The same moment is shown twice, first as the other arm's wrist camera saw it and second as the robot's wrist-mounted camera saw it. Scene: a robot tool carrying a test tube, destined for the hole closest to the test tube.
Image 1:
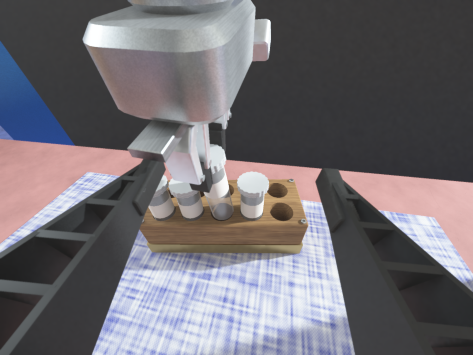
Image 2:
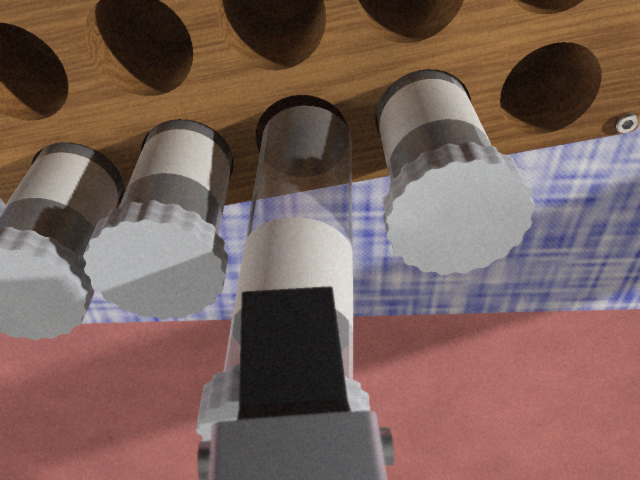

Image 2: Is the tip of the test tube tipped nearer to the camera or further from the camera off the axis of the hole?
nearer

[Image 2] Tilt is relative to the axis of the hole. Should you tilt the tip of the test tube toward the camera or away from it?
away

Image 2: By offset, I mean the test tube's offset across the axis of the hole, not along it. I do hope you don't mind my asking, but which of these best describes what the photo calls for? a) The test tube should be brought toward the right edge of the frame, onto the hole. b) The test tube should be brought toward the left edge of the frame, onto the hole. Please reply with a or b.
b

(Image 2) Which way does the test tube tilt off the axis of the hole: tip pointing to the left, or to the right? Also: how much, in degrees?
right, 3°
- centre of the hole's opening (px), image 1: (222, 211)
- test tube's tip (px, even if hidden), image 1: (223, 210)
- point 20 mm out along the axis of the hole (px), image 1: (220, 201)
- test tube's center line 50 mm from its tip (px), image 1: (215, 185)
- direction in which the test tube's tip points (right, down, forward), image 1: [0.12, 0.65, 0.75]
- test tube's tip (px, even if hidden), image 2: (307, 141)
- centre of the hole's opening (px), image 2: (302, 138)
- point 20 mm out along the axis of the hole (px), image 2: (302, 175)
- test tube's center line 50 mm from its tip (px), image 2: (296, 269)
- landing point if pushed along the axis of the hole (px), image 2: (307, 138)
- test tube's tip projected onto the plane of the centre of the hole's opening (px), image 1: (223, 211)
